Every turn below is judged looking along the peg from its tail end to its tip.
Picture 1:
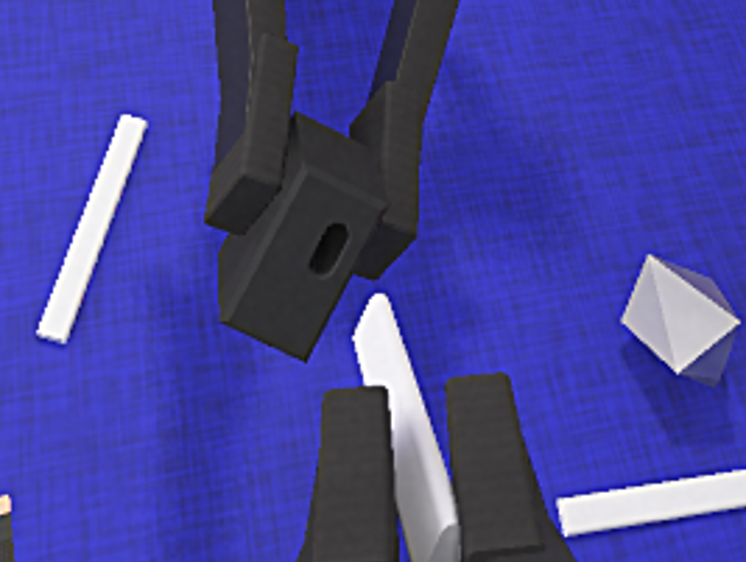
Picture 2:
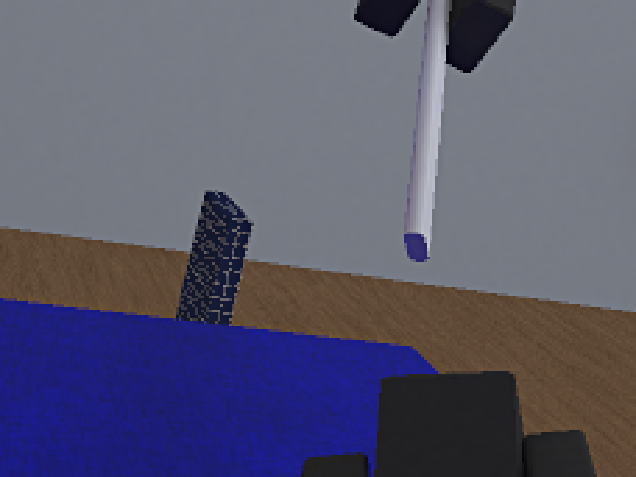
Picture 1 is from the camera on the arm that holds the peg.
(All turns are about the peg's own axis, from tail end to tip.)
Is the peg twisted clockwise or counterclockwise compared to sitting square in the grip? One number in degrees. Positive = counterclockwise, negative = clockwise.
-32
